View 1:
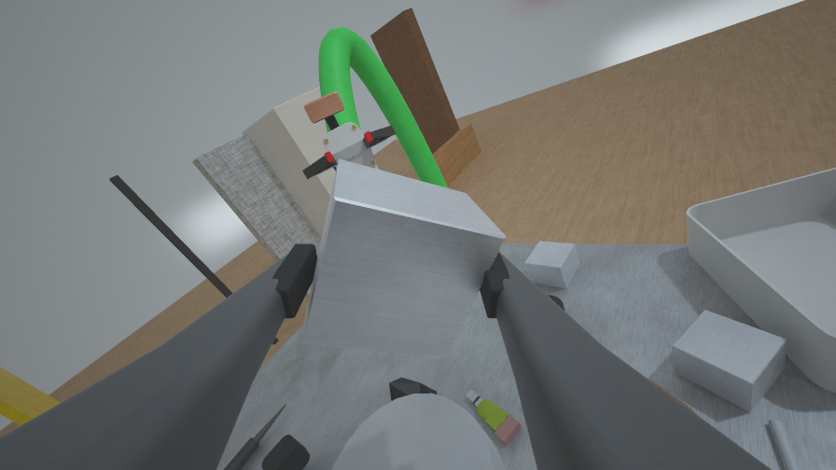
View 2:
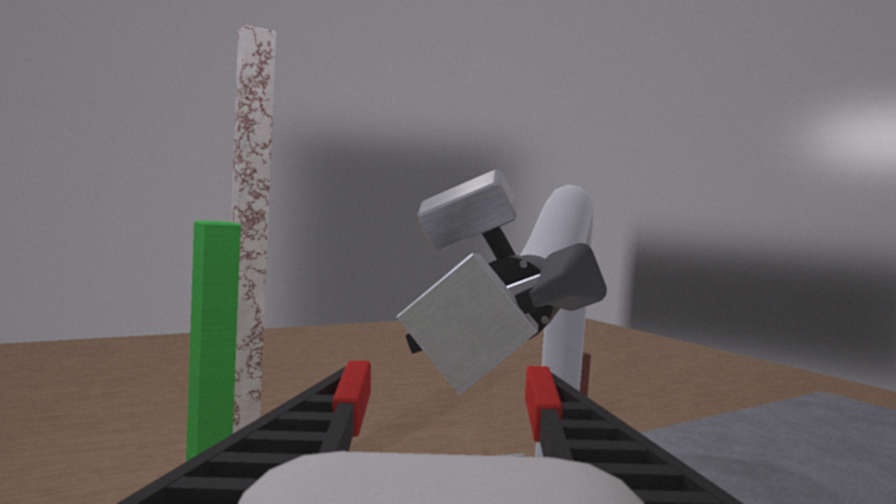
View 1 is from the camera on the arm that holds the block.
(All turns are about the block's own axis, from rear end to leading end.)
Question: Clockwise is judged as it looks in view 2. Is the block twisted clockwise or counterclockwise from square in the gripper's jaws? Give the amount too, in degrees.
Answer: Counterclockwise, 19°
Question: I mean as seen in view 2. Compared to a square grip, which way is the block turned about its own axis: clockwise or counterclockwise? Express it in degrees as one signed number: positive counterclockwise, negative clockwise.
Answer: +19
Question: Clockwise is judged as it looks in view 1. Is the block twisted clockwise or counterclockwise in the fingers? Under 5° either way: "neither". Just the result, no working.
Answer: Clockwise
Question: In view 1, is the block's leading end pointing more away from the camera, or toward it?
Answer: Away
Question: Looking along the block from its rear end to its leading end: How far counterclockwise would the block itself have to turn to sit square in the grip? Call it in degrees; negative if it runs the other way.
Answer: +19
